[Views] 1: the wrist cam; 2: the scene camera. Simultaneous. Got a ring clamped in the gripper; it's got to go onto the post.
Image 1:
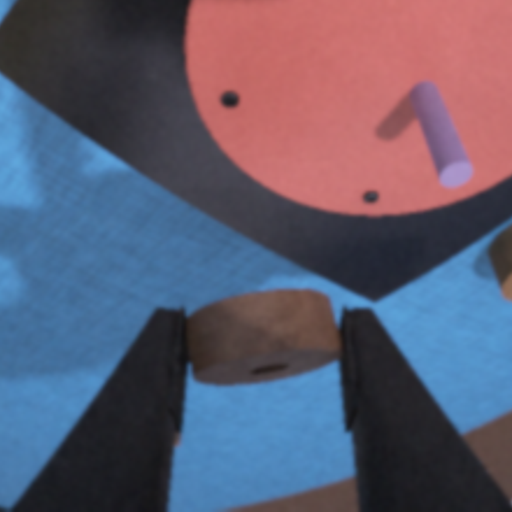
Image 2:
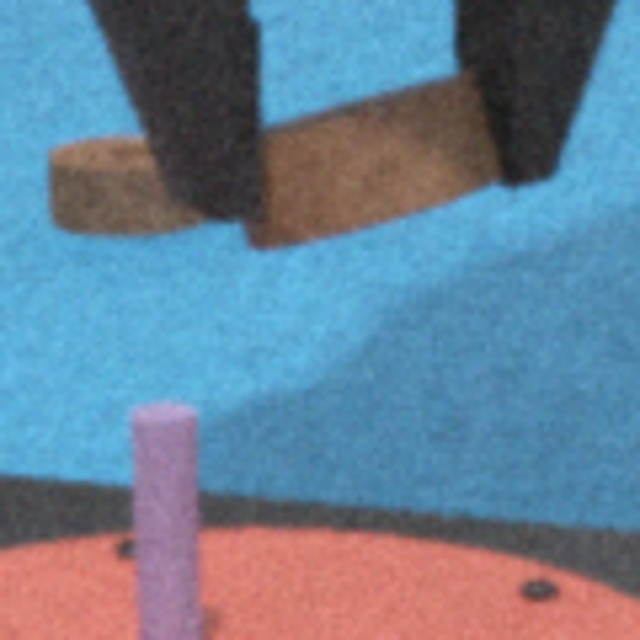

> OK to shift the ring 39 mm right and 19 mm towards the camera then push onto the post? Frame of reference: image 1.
No. Tilt the ring's rear end 7 degrees left and 15 degrees towards the camera, pivoting on its leading end. Then make that move, and push it straight on.
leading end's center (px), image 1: (258, 314)
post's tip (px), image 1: (456, 175)
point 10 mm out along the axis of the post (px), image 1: (471, 216)
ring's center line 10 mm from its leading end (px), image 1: (267, 362)
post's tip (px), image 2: (163, 412)
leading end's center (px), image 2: (374, 214)
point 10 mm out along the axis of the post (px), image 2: (160, 312)
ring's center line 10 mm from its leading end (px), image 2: (348, 122)
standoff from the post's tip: 10 mm
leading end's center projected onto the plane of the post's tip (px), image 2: (375, 307)
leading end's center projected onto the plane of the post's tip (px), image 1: (258, 272)
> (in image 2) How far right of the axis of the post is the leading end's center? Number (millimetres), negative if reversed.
+21
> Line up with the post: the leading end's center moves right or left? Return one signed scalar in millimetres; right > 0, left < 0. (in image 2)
-21
